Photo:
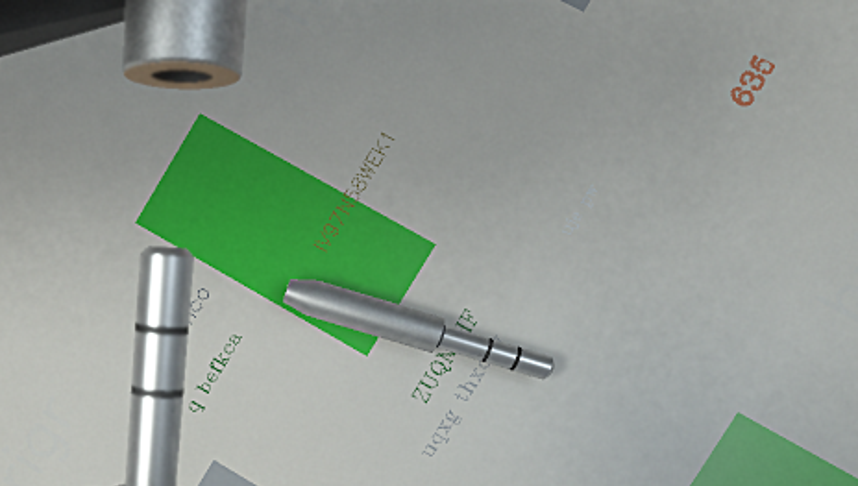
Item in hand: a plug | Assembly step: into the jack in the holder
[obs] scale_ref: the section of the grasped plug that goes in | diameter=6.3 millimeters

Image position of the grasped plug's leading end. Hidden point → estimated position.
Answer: (167, 247)

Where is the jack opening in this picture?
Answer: (181, 76)

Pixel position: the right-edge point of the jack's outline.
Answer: (212, 77)

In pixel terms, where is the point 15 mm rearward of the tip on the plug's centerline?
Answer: (158, 373)

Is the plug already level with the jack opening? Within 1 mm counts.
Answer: no

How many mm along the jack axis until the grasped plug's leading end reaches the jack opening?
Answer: 18 mm

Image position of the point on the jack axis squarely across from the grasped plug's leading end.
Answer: (172, 245)

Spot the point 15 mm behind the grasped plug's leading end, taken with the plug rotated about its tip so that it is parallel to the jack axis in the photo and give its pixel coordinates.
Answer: (160, 374)

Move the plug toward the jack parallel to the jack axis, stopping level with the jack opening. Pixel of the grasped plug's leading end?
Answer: (176, 84)

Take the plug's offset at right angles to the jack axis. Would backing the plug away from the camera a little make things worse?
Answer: Yes

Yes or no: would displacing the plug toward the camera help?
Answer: Yes

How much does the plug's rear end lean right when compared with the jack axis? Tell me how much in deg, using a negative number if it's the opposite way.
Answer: -1

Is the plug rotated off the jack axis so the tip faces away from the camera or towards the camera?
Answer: towards

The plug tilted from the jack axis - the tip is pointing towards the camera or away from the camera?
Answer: towards
